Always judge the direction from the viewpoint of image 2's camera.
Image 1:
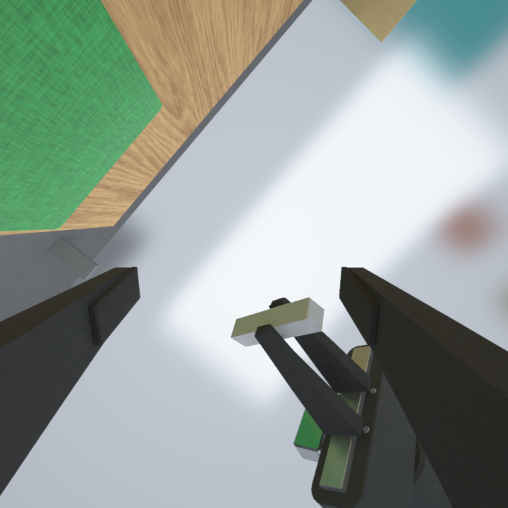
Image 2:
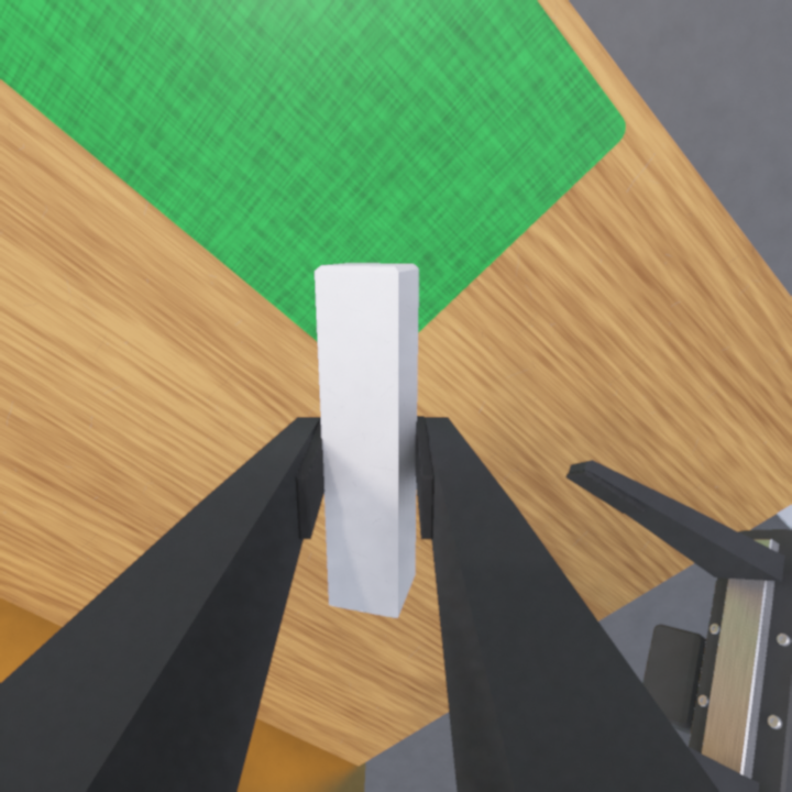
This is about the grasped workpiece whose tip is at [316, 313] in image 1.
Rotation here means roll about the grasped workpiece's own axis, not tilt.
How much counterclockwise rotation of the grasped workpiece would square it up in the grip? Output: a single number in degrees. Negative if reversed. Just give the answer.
15.4
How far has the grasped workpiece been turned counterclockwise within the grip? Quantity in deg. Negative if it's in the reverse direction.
-15.4
